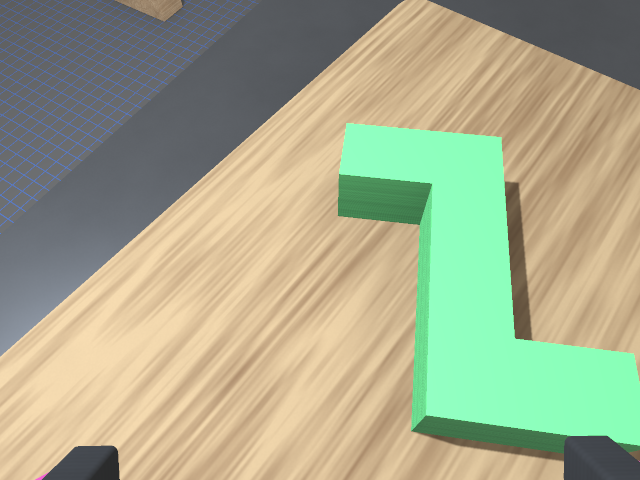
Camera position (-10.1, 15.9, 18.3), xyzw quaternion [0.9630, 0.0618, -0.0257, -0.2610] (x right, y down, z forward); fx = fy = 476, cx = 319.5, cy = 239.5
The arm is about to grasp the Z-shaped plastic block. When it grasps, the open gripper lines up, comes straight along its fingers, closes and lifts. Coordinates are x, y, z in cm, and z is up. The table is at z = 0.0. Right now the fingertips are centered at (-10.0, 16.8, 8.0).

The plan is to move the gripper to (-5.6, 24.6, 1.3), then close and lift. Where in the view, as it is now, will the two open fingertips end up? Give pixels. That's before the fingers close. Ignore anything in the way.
(360, 283) and (583, 278)

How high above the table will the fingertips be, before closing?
1.3 cm

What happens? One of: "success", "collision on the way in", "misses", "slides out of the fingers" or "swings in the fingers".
success

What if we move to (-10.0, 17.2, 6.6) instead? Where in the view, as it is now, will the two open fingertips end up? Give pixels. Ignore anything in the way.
(149, 453) and (535, 445)

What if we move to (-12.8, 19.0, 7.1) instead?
(52, 354) and (413, 346)
